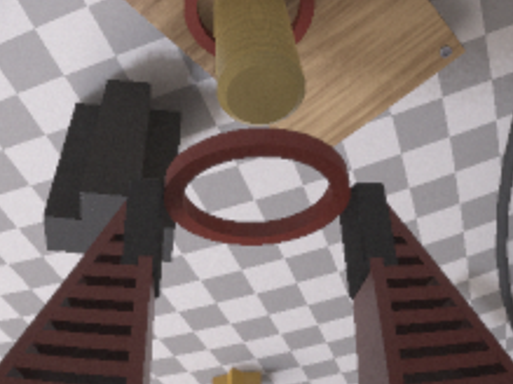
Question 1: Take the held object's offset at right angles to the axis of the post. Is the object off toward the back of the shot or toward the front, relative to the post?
Toward the back
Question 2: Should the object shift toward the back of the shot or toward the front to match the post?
Toward the front
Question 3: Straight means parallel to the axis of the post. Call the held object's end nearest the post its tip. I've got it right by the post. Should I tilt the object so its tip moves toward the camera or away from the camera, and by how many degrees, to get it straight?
Tip away from the camera, 12°
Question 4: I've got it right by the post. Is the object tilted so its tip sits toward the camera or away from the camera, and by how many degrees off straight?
Tip toward the camera, 12°
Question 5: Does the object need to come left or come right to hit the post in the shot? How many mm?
Right, 3.3 mm
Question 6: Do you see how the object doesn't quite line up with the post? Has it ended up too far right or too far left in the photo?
It's ended up too far left.
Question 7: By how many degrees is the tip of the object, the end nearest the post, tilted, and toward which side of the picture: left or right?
2° to the right
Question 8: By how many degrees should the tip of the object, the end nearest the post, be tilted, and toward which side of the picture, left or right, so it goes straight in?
2° to the left
